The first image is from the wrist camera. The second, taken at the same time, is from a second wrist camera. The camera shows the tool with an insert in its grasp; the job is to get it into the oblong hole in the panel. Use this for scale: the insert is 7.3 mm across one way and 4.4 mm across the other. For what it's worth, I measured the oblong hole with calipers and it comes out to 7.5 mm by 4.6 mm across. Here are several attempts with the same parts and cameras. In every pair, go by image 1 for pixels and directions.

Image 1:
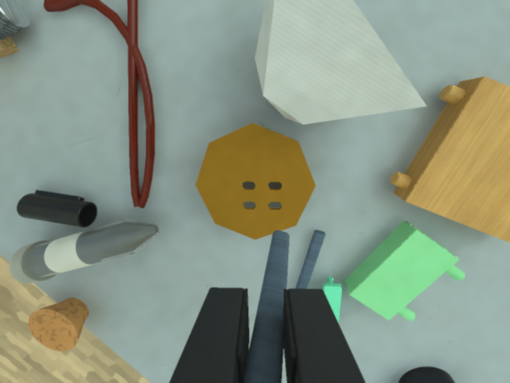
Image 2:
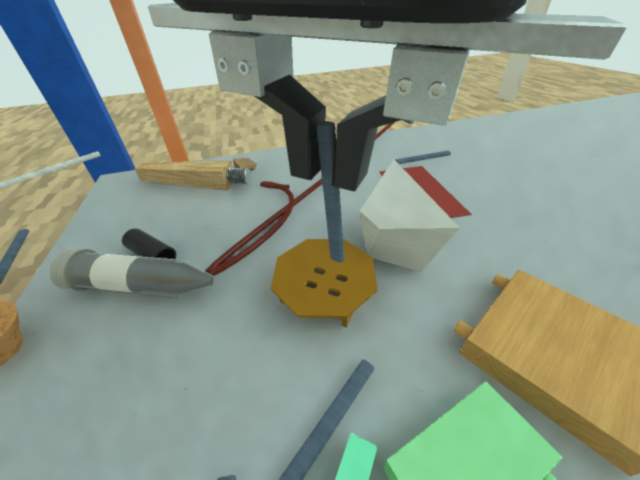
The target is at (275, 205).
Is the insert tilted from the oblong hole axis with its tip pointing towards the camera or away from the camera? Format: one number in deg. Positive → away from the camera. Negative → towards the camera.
1
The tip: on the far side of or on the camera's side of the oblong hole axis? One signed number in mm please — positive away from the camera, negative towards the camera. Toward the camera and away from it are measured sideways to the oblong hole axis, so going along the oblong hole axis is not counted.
2.1
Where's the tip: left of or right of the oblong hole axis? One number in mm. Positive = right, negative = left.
2.9
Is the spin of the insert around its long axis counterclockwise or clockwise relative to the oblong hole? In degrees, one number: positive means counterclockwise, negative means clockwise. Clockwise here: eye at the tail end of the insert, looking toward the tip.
-12
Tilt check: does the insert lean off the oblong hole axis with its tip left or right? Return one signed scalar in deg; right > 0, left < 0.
4
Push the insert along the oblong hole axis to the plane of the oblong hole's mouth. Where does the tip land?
(280, 209)

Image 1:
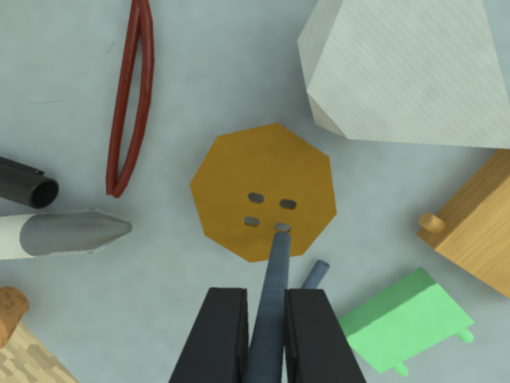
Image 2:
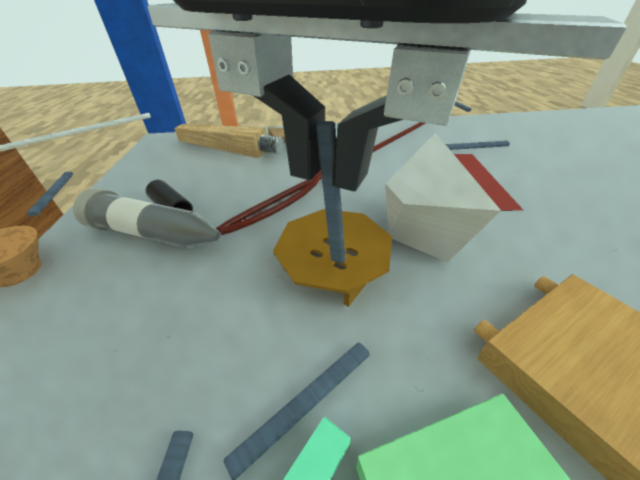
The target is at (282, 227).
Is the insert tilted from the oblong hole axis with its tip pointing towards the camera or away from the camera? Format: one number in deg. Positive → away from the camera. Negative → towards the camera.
2
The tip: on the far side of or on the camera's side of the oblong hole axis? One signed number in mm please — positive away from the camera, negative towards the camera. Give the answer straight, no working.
1.5
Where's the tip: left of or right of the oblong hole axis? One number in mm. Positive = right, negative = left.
-0.3
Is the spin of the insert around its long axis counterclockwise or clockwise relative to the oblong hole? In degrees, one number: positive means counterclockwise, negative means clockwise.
11
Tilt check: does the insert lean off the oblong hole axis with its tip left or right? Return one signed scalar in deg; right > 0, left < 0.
6
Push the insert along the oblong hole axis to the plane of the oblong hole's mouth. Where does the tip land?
(282, 231)

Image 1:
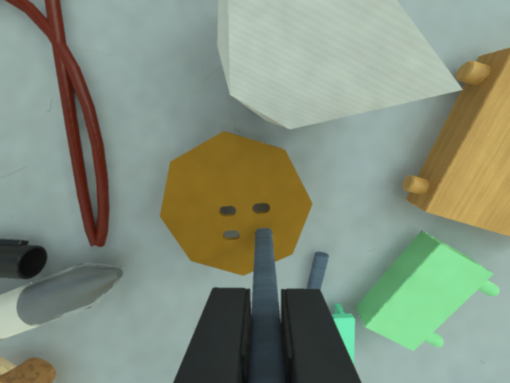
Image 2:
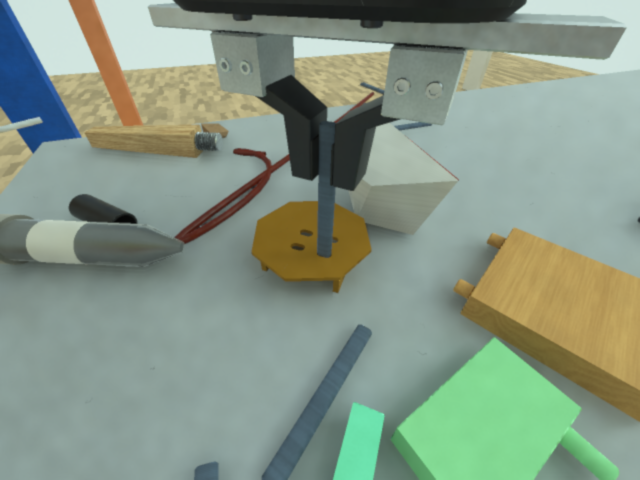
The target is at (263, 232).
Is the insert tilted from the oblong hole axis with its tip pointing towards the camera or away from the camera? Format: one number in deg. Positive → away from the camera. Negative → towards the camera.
0
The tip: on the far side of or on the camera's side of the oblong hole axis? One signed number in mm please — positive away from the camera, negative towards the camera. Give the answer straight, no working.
0.0
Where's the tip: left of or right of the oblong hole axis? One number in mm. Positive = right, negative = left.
0.0
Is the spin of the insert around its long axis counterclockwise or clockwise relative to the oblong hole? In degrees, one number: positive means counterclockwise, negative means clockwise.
0
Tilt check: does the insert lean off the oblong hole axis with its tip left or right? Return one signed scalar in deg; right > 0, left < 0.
-1
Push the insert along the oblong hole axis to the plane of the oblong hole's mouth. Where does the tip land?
(263, 232)

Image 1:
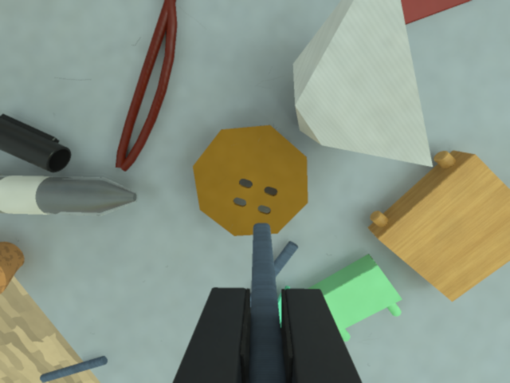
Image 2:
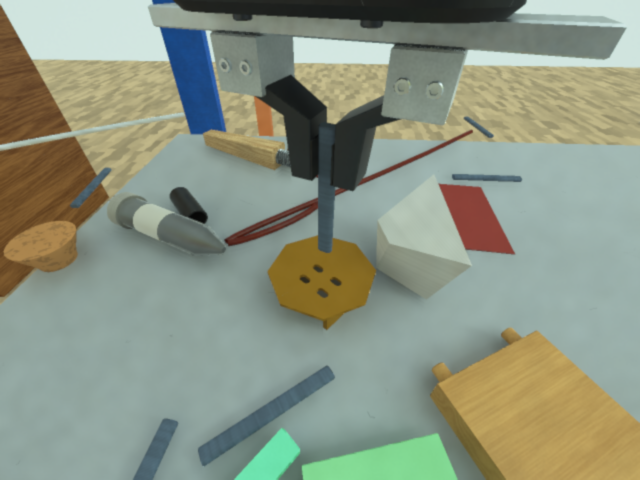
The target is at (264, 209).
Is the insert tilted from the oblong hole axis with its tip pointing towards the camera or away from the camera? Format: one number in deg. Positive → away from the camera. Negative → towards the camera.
-4
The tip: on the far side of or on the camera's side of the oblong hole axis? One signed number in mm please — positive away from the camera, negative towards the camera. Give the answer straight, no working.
-4.4
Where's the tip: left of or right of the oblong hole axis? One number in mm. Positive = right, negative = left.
-1.2
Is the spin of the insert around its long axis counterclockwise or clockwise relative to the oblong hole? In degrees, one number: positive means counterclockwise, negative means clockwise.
19
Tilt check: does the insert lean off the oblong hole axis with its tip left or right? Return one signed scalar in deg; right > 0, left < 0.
-2
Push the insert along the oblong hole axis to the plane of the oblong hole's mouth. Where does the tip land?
(262, 202)
